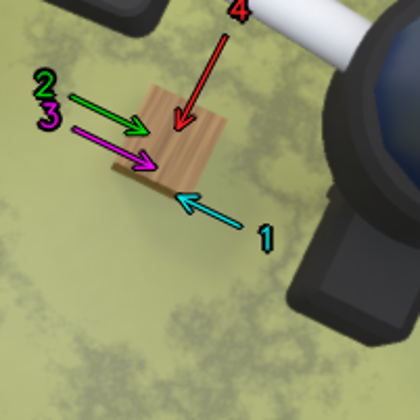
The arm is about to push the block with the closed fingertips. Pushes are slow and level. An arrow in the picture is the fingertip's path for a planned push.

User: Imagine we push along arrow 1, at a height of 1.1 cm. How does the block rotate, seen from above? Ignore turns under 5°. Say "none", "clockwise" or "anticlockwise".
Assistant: clockwise
